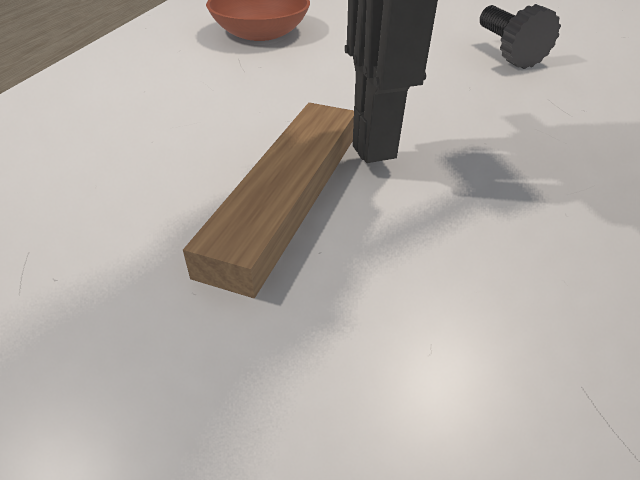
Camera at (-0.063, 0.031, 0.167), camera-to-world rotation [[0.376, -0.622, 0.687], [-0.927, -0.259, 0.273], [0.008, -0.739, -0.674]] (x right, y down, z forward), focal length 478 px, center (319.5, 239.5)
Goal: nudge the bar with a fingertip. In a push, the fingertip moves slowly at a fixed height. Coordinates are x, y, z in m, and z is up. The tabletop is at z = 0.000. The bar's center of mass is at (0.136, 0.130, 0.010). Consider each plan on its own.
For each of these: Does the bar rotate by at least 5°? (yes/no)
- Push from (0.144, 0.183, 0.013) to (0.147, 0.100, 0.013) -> yes
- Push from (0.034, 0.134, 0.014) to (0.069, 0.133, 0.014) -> no
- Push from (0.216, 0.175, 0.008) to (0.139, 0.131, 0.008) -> yes
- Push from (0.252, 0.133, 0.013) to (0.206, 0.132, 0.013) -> no
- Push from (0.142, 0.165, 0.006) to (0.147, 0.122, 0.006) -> yes
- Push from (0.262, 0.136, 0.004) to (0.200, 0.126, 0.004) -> no
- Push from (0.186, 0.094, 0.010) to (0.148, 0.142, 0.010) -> yes
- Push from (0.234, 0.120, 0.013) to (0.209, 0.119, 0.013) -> no
